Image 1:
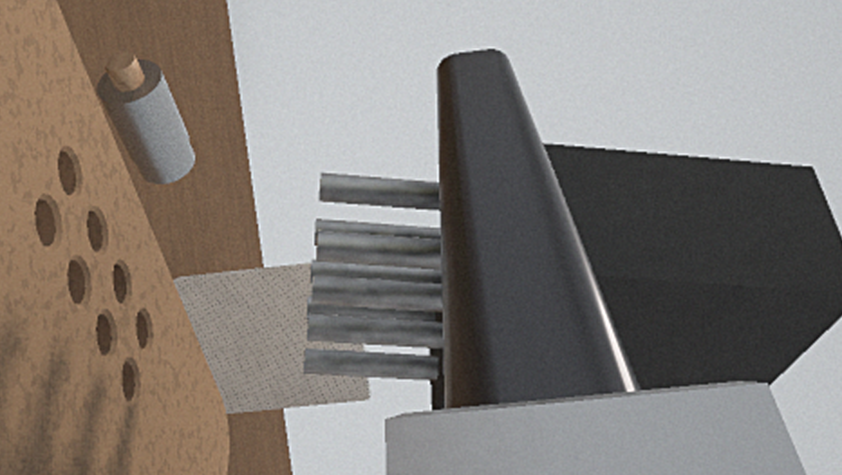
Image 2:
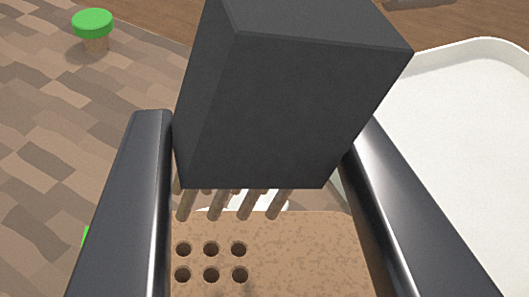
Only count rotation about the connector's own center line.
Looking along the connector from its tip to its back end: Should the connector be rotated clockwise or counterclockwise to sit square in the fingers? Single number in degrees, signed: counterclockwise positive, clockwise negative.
9.5
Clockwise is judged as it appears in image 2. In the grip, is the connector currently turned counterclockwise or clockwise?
Counterclockwise
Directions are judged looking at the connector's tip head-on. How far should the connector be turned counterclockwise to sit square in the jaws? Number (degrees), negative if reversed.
9.5
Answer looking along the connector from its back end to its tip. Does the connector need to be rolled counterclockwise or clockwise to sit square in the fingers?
Clockwise
